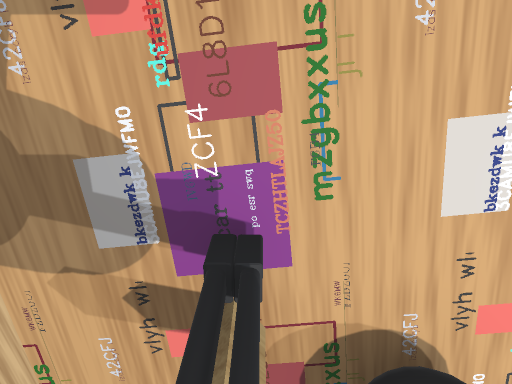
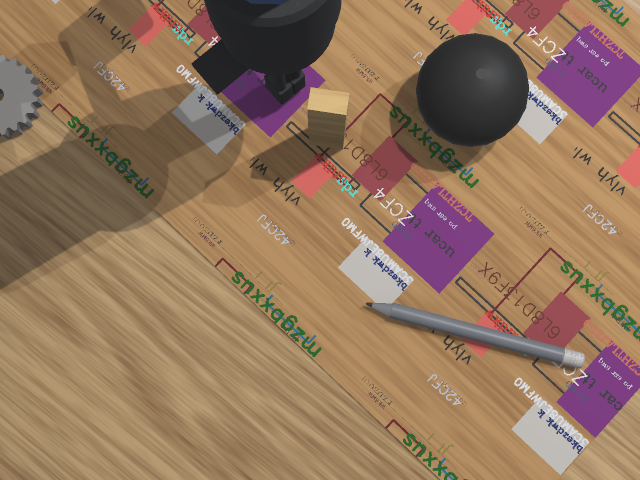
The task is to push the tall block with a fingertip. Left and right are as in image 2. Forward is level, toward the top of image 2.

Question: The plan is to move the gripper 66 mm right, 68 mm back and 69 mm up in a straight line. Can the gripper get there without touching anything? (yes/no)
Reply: no
